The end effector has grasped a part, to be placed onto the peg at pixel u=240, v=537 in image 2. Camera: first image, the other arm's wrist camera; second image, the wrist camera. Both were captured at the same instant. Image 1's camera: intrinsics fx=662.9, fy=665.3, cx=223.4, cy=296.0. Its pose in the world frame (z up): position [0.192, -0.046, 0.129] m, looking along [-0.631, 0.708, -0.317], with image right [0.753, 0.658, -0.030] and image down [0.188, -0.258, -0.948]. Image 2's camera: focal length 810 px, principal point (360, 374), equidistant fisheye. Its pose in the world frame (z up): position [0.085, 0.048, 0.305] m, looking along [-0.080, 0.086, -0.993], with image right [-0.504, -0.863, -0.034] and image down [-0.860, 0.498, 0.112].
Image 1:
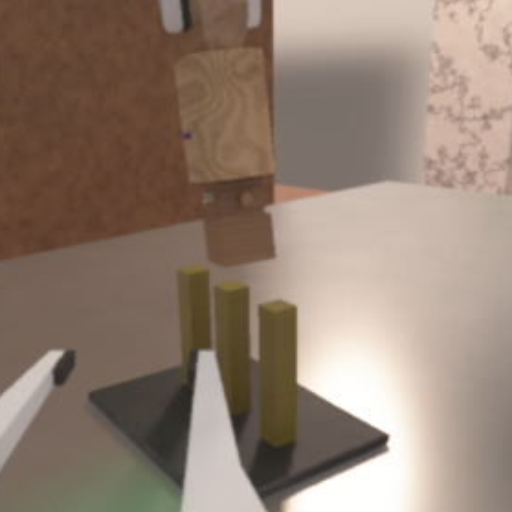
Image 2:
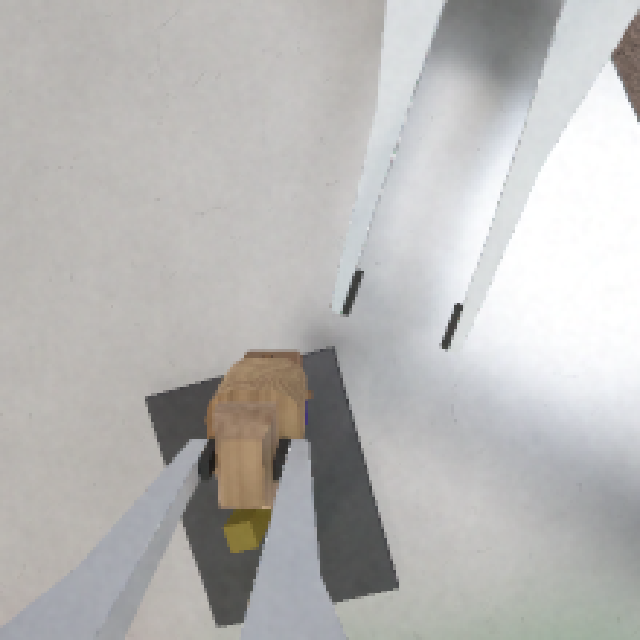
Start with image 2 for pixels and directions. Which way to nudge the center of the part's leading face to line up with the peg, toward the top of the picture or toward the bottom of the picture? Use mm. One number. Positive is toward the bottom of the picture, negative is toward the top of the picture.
55.7
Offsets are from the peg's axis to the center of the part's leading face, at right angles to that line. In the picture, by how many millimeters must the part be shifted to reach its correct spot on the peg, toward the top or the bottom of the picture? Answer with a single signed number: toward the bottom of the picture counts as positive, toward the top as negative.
+55.7 mm
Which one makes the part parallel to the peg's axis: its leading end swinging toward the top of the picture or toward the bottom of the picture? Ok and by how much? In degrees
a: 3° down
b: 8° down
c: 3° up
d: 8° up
b
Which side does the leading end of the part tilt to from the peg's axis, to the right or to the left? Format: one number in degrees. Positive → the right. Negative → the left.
-3
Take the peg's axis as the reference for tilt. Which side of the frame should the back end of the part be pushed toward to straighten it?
Left
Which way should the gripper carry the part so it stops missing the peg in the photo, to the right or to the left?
It should carry it to the left.
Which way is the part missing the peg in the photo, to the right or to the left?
It's missing it to the right.
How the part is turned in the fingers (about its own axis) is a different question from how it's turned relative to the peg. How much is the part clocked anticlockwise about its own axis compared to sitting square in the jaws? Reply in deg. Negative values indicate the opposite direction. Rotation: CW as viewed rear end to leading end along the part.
0
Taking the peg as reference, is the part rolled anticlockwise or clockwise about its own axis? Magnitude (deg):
Clockwise, 15°
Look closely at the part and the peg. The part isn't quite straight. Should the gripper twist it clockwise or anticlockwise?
anticlockwise
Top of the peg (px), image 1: (231, 285)
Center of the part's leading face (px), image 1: (241, 259)
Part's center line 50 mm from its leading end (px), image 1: (218, 70)
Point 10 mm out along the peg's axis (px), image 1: (230, 259)
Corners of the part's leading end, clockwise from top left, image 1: (207, 261), (257, 252), (277, 258), (223, 268)
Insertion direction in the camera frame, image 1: [0.03, 0.95, 0.32]
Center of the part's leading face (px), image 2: (273, 376)
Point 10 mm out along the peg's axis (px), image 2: (234, 546)
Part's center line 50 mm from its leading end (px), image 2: (255, 433)
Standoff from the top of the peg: 25.6 mm
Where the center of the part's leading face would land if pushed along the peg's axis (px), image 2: (285, 367)
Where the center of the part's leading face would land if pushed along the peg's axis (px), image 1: (243, 346)
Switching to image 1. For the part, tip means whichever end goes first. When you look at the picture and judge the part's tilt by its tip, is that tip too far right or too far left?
The tip is too far right.
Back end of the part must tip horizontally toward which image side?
Right
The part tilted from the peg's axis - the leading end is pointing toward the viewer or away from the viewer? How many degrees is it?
Toward, 6°
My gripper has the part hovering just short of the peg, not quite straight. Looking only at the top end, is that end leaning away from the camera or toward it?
Away from the camera.
